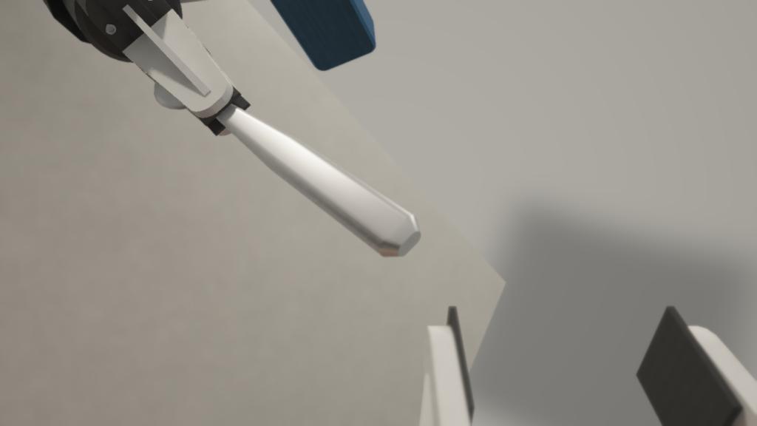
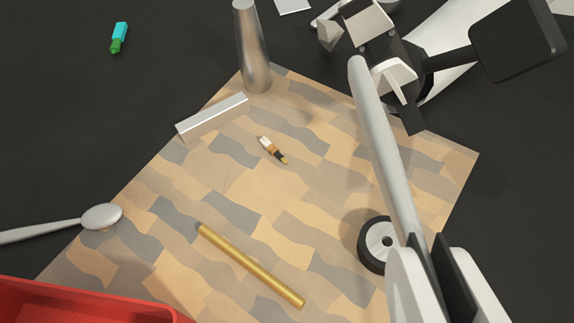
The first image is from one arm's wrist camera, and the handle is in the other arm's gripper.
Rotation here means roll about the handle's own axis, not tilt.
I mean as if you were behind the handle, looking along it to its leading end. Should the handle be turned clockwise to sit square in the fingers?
Yes
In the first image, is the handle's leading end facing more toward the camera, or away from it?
Toward
